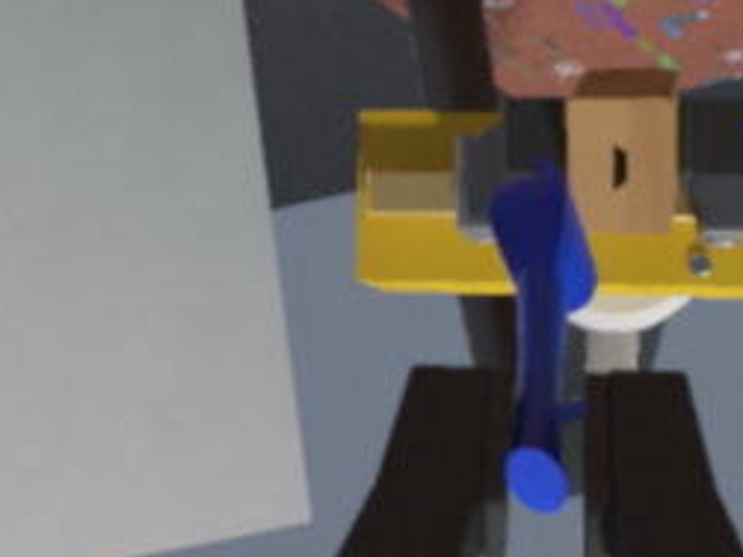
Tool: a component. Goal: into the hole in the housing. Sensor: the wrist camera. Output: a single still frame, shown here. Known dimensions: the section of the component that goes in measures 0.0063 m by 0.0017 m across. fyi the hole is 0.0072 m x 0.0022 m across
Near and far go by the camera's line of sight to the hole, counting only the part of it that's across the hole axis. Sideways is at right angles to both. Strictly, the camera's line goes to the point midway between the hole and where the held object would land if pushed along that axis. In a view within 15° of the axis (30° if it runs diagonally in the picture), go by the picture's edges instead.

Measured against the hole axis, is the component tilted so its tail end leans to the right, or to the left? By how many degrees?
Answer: 13.0° right
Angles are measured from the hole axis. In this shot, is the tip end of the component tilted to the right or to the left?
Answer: It's tilted to the left.
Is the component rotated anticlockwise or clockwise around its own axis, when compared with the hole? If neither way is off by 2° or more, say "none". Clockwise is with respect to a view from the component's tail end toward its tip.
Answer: Anticlockwise
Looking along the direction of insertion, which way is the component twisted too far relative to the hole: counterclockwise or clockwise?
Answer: counterclockwise
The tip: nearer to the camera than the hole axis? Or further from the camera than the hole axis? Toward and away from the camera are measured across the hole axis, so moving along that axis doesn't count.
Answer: Further
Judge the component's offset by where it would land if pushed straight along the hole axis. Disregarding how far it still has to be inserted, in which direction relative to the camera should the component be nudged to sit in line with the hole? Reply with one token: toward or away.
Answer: toward
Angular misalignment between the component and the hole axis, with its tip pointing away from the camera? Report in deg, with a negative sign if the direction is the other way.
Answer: -16.2
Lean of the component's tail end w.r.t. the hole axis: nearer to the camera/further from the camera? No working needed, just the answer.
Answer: Further
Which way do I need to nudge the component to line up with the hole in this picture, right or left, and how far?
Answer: Right, 9.6 mm
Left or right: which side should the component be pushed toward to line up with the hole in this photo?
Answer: right
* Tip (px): [546, 168]
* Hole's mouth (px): [620, 167]
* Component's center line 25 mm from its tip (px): [543, 280]
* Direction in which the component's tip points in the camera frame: [0.00, -0.65, 0.76]
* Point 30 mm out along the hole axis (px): [599, 230]
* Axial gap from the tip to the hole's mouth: 1.2 mm
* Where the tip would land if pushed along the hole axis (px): [547, 166]
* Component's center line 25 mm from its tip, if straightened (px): [519, 220]
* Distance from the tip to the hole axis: 10.4 mm
